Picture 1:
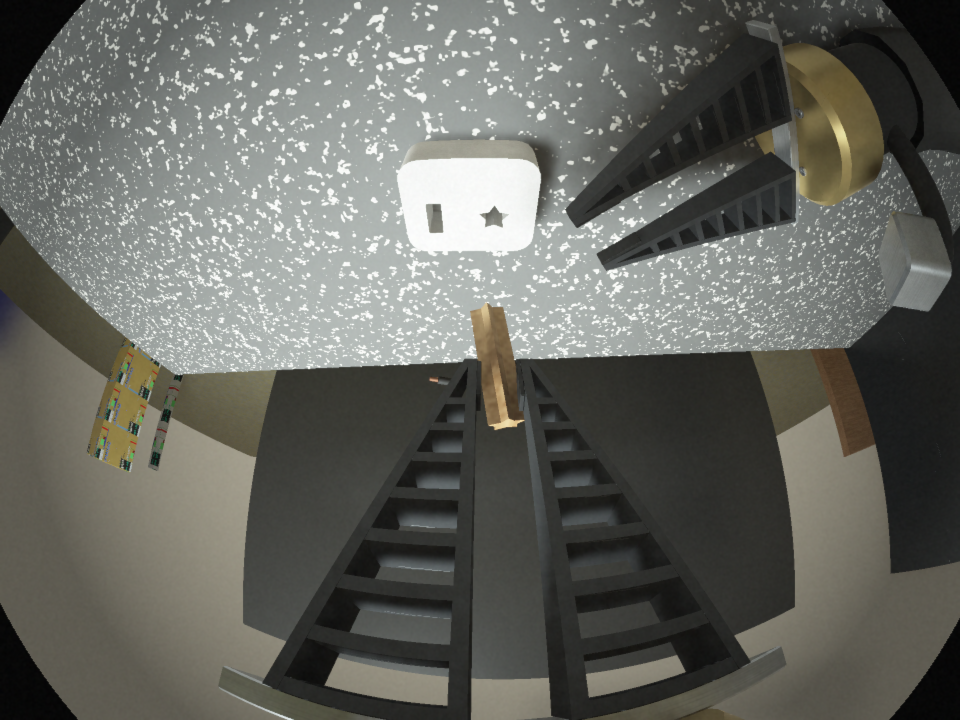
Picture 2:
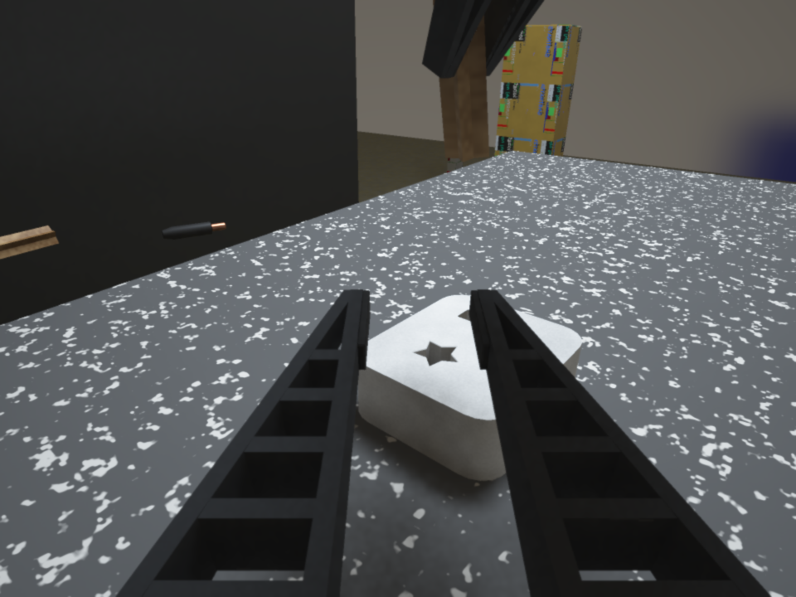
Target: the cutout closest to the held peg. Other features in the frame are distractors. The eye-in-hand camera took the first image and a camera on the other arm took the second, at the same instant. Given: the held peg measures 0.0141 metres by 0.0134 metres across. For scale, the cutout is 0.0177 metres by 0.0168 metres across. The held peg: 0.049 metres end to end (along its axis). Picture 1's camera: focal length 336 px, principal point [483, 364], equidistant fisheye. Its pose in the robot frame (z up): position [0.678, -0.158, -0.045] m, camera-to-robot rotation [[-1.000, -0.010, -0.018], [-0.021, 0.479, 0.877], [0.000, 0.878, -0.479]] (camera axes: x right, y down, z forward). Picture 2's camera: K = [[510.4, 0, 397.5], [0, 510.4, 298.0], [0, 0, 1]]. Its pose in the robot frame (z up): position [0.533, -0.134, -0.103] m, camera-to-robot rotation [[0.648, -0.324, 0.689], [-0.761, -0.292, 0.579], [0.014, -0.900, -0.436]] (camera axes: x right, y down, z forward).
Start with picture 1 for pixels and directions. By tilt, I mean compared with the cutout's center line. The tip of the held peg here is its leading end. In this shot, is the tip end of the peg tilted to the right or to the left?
It's tilted to the left.
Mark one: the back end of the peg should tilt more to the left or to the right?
left
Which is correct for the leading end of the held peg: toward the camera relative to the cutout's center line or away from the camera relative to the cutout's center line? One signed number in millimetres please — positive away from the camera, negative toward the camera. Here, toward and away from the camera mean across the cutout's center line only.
-4.8
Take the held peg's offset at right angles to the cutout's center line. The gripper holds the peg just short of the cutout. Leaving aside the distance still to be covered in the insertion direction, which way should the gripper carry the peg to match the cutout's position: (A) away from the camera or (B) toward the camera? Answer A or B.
A
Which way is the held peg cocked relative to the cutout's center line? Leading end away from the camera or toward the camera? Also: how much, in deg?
toward, 3.7°
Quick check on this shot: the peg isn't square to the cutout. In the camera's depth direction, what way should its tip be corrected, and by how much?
Away from the camera, 3.7°
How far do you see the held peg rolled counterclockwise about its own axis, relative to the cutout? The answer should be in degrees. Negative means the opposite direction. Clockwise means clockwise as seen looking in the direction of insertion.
0.3
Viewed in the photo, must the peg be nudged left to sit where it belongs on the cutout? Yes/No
No
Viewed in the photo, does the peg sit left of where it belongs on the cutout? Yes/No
Yes
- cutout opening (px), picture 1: [494, 218]
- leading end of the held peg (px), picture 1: [486, 312]
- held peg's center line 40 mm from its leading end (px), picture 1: [502, 400]
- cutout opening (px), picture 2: [437, 353]
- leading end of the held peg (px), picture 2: [468, 155]
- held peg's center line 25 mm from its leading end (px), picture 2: [463, 70]
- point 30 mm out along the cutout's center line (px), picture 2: [441, 280]
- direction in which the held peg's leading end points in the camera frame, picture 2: [0.13, 0.86, 0.50]
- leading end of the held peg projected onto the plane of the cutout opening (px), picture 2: [454, 352]
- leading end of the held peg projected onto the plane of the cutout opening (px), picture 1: [485, 211]
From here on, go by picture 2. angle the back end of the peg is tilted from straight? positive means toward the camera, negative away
+5.4°
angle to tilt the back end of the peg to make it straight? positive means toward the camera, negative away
-5.4°
